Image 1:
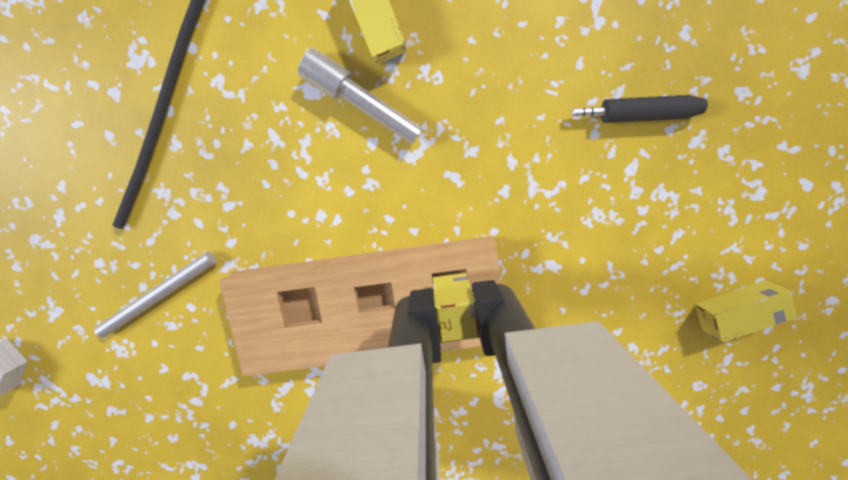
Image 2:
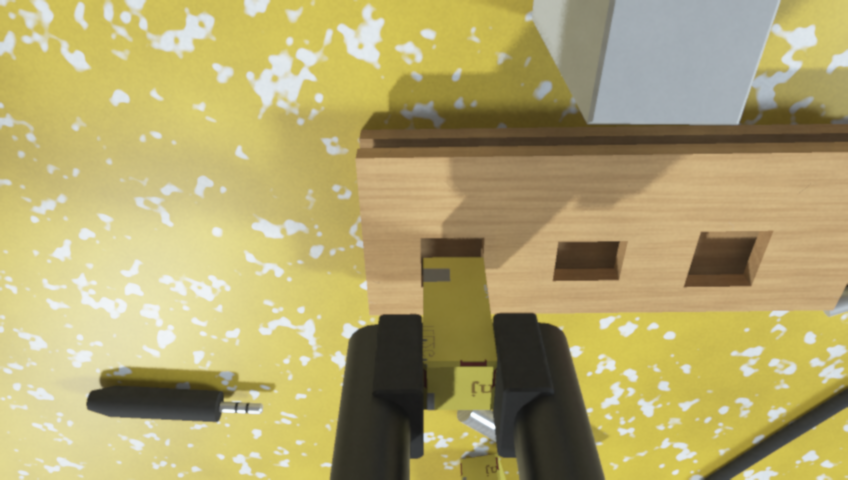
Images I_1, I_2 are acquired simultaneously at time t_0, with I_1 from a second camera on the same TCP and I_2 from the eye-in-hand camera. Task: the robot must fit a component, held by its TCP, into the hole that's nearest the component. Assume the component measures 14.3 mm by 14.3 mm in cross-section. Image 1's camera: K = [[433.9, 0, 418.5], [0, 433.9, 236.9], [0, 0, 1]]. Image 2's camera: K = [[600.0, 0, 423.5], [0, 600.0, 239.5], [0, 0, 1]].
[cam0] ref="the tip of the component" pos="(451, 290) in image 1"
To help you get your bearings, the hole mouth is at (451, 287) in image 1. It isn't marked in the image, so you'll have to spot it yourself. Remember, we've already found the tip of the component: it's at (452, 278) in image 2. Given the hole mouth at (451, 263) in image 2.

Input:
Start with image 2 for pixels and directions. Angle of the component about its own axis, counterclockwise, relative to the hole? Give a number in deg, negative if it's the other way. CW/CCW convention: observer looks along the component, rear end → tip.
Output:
0

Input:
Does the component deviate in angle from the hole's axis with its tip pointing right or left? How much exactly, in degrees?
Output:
0°

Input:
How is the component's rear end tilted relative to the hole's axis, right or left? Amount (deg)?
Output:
0°

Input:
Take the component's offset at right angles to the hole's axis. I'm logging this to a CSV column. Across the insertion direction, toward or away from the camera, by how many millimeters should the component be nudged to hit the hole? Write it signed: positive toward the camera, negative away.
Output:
1

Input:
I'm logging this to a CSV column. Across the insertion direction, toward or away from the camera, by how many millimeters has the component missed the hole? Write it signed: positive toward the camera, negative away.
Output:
-1

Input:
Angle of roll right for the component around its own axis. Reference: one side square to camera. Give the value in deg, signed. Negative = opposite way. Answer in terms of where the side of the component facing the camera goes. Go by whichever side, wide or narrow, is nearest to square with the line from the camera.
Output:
3

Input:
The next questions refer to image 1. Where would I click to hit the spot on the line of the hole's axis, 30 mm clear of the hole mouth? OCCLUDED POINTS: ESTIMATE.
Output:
(455, 313)

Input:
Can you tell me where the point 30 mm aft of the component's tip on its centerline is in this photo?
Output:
(456, 318)

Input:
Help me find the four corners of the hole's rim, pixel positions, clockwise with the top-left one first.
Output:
(431, 273), (466, 268), (470, 302), (436, 306)

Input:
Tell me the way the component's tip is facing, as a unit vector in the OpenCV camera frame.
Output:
[0.01, -0.22, 0.98]

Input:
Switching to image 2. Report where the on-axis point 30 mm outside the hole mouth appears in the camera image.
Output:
(457, 350)

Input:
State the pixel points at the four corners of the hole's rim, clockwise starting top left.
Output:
(420, 238), (484, 237), (481, 286), (421, 287)

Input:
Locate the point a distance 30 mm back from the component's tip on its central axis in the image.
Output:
(458, 371)

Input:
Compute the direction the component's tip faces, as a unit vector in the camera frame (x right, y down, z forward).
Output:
[0.00, -0.58, 0.82]

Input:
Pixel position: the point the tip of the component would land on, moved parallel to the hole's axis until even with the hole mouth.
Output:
(452, 265)

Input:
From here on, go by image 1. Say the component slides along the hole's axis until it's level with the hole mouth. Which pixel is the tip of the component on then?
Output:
(450, 286)
